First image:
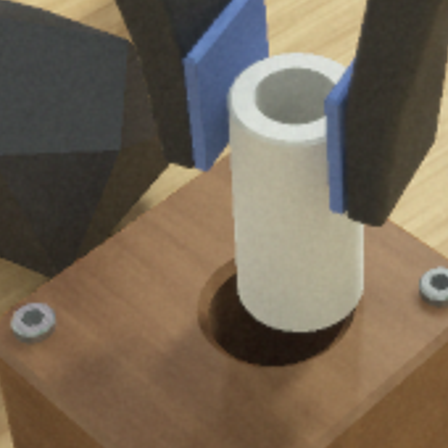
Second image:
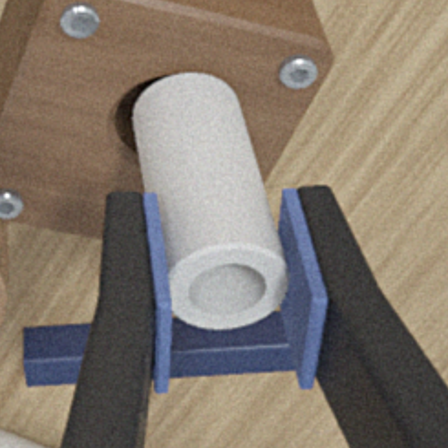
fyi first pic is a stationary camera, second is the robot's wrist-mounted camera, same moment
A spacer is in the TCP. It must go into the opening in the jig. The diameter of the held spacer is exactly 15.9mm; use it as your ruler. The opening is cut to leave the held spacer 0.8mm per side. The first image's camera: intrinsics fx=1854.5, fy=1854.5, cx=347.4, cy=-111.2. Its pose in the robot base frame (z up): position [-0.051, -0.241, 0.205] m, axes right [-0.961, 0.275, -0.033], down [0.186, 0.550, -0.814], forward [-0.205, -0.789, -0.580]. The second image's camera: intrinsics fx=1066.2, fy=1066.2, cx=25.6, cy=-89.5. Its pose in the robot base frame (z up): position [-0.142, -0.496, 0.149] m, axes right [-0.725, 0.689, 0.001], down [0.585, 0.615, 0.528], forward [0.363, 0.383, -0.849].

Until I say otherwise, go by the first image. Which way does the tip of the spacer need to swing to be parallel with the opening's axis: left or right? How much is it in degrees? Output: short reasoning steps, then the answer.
Tip at (300, 282)
30 mm back along its center line: (296, 107)
If it were straight, that would be at (288, 104)
The difference has a component of 7.6 px right
At about 8.58 px/mm, that's 7.6 / 8.58 = 0.9 mm
Its back end leans asin(0.9 / 30) = 2° that way, so its tip points left
Final answer: right, 2°
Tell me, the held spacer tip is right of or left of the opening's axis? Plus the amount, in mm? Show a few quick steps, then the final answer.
Tip at (300, 282), opening at (276, 305)
Gap along the axis ≈ 1.5 mm
Pushed straight in, it lands at (301, 290)
Its miss has a component of 26.0 px right
Scale that way ≈ 7.94 px/mm
Offset = 26.0 / 7.94 = 3.3 mm
Final answer: right, 3.3 mm
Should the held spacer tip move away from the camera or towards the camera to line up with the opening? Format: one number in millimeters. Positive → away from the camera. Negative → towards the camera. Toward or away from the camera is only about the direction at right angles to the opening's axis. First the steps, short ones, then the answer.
The first image: tip at (300, 282), opening at (276, 305)
The second image: tip at (185, 114), opening at (171, 124)
Let g be the gap along the axis, d the offset away from the first image's camera, and s the offset to the right in the first image
s ≈ 3.3 mm
In the first image it looks 2.5 mm out along the axis: 0.67 g + 0.74 d - 0.01 s = 2.5
In the second image it looks -1.2 mm out along the axis: 0.69 g - 0.67 d - 0.26 s = -1.2
Solving: g = 1.5 mm, d = 2.1 mm
Final answer: -2.1
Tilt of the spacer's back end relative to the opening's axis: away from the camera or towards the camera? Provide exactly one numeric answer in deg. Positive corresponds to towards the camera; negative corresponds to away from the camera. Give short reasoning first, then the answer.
If it were straight, the spacer would be seen about 43° from end-on
It's seen about 42° from end-on
Its back end leans 43 - 42 = 1° towards the camera, so its tip points away from the camera
Final answer: 1
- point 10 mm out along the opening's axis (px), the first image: (271, 249)
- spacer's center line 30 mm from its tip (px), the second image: (224, 278)
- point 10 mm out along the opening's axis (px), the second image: (180, 173)
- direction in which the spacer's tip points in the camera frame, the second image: [-0.03, -0.53, 0.85]
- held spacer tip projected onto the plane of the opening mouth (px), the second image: (184, 107)
